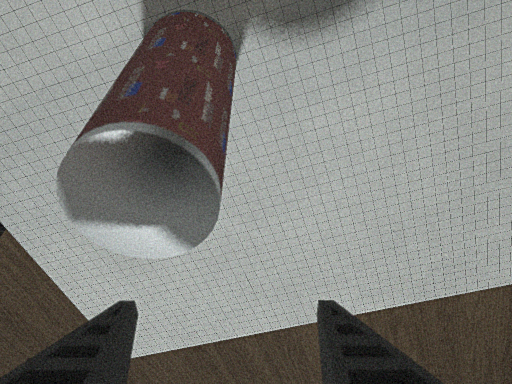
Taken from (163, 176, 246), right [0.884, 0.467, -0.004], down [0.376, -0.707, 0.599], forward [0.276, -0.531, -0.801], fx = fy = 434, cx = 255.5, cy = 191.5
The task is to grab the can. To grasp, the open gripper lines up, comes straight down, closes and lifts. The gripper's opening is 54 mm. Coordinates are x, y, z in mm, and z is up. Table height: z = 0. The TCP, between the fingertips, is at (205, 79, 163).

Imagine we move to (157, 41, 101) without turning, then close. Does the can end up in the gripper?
No.

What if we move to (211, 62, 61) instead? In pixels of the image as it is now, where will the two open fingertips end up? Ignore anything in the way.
(183, 167) and (288, 166)

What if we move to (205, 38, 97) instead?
(140, 242) and (255, 241)

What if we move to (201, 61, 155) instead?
(114, 313) and (276, 313)
